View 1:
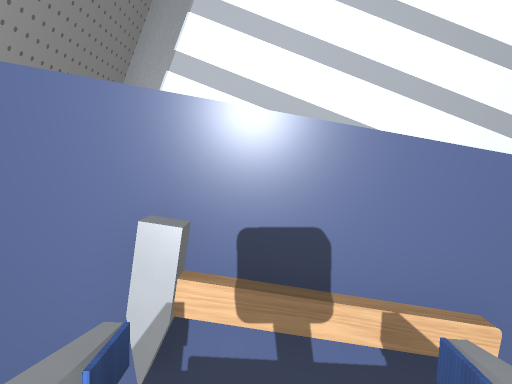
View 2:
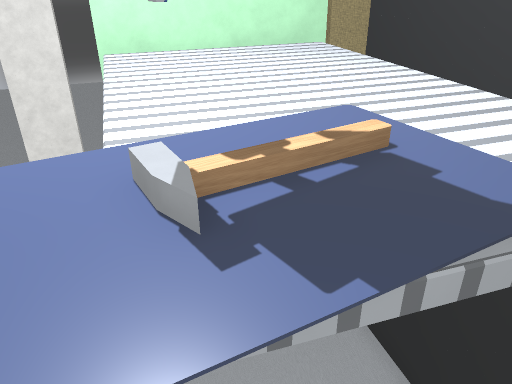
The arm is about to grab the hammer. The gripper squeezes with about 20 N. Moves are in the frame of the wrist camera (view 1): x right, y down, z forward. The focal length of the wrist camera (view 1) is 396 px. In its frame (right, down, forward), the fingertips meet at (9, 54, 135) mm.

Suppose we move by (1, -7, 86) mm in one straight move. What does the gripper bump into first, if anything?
Nothing

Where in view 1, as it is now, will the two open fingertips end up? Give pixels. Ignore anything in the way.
(181, 272) and (368, 281)

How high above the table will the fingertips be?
46 mm

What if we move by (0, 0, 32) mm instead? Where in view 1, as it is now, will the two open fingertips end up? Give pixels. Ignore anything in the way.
(154, 315) and (402, 327)

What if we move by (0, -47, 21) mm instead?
(146, 204) and (413, 217)

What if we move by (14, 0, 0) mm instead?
(169, 345) and (477, 360)

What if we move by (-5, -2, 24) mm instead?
(136, 316) and (397, 329)
